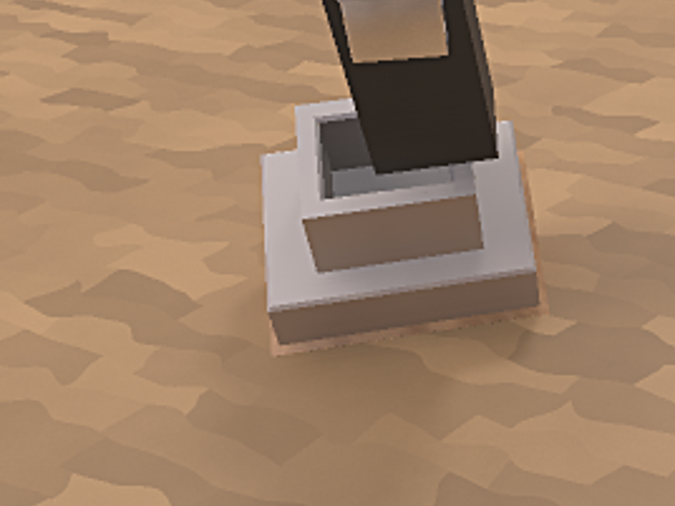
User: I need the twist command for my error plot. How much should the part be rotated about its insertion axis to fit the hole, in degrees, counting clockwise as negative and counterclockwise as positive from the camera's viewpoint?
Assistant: 3°

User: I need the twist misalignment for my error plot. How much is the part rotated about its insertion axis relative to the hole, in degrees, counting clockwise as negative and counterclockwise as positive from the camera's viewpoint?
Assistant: -3°

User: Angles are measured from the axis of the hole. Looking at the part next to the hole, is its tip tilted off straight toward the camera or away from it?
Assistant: Its tip is tilted off toward the camera.

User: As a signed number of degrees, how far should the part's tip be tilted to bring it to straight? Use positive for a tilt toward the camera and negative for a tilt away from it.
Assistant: -5°

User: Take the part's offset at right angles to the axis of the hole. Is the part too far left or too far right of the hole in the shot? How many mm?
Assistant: Right, 13.7 mm

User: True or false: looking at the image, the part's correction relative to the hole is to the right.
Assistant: False

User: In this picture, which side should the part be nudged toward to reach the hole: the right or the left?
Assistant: It should be nudged toward the left.

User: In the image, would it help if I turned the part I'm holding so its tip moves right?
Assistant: No

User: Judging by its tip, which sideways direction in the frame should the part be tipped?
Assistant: Left
